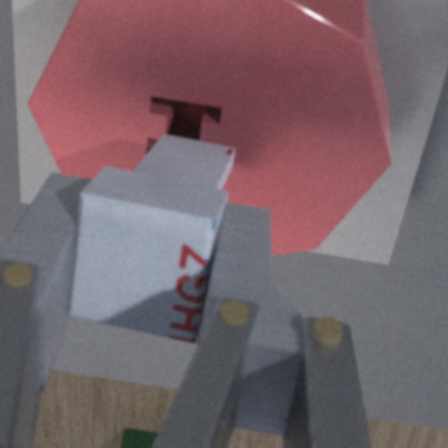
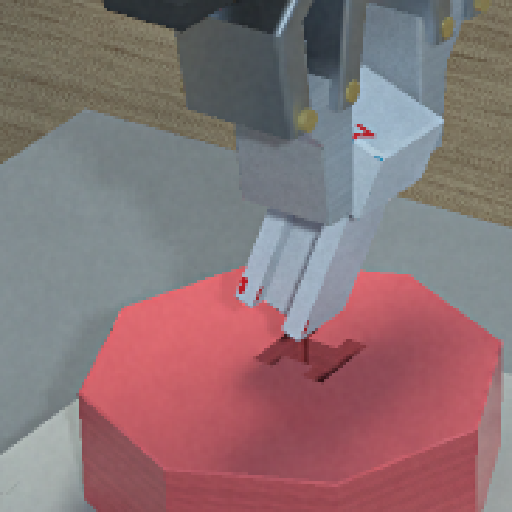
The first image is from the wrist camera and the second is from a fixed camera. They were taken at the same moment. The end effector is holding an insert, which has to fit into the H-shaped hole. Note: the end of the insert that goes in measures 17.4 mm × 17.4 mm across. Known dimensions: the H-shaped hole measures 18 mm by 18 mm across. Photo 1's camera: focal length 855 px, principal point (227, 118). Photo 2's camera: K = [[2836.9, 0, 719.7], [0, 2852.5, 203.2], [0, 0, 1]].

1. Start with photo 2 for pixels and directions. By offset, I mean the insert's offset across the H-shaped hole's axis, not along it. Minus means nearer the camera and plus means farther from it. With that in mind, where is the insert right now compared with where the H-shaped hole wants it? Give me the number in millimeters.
-3 mm
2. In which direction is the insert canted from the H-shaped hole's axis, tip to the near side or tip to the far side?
far side
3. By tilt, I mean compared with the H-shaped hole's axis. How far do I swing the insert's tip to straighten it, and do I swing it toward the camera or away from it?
8.6°, toward the camera
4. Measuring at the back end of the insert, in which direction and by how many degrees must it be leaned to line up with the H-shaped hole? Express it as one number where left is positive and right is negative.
+18.1°
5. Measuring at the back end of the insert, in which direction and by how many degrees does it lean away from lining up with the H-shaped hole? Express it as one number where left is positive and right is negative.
-18.1°
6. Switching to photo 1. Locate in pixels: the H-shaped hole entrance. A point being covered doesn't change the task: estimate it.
(183, 131)
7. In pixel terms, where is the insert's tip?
(194, 174)
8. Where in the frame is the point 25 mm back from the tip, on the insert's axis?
(173, 210)
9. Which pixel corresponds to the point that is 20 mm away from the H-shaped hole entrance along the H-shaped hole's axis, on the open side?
(168, 180)
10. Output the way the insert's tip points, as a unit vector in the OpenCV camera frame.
[0.15, -0.25, 0.96]
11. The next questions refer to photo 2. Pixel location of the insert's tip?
(288, 307)
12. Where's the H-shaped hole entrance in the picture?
(310, 352)
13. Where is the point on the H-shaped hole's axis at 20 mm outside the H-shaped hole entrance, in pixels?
(309, 273)
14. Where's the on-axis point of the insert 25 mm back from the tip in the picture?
(323, 219)
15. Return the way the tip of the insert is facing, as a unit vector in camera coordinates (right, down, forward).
[-0.38, 0.76, 0.53]
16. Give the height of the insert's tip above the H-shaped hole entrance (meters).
0.014
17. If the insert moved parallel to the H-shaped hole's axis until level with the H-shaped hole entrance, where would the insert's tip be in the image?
(289, 361)
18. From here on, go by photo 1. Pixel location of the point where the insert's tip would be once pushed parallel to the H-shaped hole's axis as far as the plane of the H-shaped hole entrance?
(203, 140)
